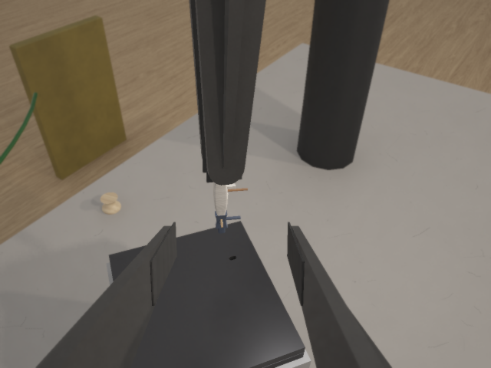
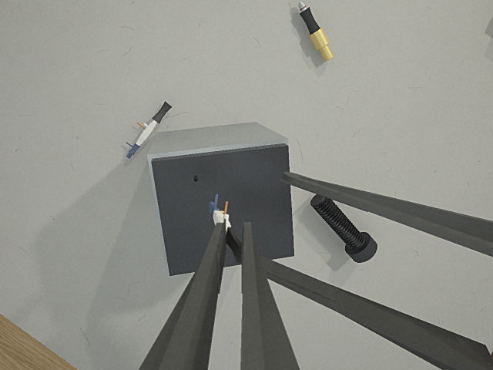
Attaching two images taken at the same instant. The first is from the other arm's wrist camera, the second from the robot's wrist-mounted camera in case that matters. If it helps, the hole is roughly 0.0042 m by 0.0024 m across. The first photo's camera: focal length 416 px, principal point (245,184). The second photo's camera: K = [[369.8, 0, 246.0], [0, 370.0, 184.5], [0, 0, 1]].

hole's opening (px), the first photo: (232,257)
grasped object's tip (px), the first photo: (221,231)
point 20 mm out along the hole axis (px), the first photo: (232,233)
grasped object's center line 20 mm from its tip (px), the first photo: (220,206)
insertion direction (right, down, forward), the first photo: [-0.02, 0.76, 0.65]
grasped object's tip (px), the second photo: (210,204)
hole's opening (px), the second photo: (195,178)
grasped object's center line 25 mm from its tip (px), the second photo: (220,220)
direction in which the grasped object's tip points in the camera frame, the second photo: [-0.29, -0.28, 0.92]
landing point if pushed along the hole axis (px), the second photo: (206,189)
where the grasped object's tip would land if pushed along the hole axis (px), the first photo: (222,270)

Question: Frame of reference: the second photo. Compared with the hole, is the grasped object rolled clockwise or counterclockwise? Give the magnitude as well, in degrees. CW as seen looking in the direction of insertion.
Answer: Can't tell exactly from this view: probably between 31° clockwise and 9° counterclockwise. I'd look again from closer, or from another side.

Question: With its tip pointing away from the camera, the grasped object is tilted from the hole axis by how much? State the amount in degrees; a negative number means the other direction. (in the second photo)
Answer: -3

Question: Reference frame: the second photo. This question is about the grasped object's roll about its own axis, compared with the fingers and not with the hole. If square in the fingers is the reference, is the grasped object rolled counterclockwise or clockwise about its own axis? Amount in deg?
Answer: Unclear from this view: probably between 26° clockwise and 15° counterclockwise. I'd look again from closer, or from another side.

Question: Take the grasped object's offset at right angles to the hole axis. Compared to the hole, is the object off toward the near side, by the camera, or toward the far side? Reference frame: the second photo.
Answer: Toward the far side, 8 mm.

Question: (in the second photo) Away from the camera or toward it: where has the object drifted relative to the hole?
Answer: Away from it

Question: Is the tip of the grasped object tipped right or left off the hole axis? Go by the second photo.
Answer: left

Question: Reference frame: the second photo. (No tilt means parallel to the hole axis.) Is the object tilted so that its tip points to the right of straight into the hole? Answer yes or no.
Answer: no
